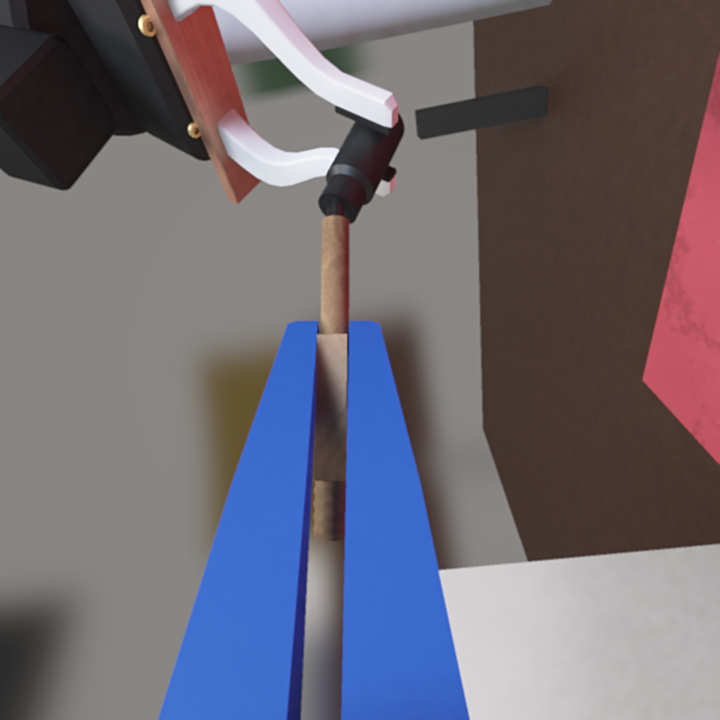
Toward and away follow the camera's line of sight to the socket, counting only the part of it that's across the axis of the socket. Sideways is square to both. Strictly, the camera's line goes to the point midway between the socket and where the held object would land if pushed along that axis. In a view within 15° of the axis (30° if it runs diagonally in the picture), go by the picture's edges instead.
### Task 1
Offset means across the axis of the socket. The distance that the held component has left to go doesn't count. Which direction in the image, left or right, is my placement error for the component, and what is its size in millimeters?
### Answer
Left, 2 mm
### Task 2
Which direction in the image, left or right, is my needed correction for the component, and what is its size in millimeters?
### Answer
Right, 2 mm
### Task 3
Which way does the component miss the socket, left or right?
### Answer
left
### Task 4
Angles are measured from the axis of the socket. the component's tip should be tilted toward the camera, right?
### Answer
no
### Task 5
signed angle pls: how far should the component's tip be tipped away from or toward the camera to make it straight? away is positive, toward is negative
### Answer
+7°
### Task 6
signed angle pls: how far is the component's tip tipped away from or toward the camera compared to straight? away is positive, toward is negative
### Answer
-7°
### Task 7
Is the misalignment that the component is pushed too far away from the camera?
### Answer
No
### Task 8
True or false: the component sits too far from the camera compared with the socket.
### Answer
False
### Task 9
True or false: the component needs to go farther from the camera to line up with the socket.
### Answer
True
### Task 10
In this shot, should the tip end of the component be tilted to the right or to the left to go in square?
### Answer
It should be tilted to the right.
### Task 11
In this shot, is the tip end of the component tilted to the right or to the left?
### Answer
It's tilted to the left.
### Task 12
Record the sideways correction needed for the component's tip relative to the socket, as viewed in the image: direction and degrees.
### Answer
Right, 25°
